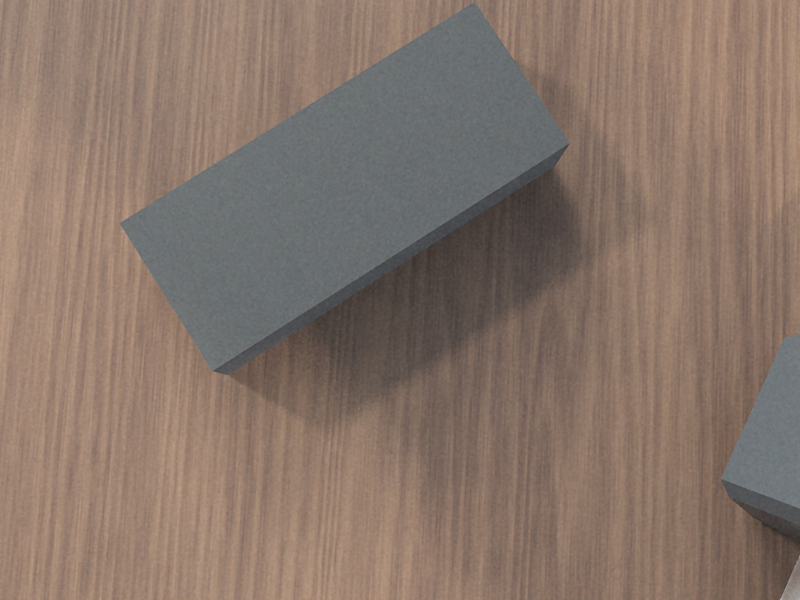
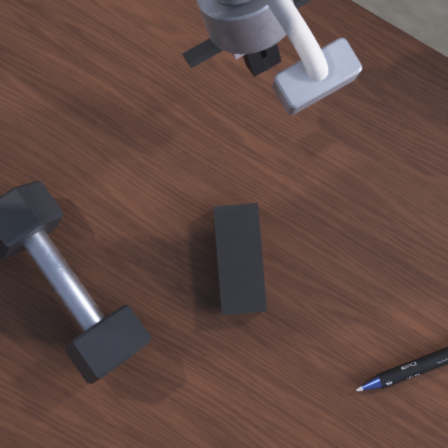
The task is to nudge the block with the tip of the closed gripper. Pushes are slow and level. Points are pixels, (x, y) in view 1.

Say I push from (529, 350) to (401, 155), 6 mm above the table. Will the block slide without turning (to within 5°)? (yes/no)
no
